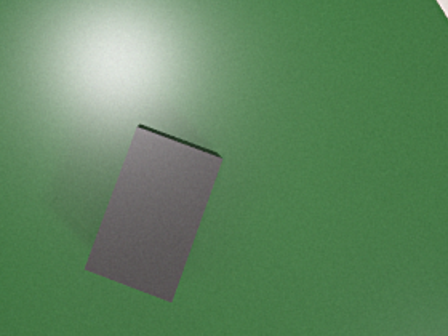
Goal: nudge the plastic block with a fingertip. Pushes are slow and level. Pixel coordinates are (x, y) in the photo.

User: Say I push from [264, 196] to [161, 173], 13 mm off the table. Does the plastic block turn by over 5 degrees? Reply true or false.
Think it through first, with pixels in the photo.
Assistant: In the photo, it goes mostly left.
The center of mass is at [154, 207].
The push's line passes above the center of mass.
Pushing left, above the center of mass, turns it counterclockwise.
Answer: true
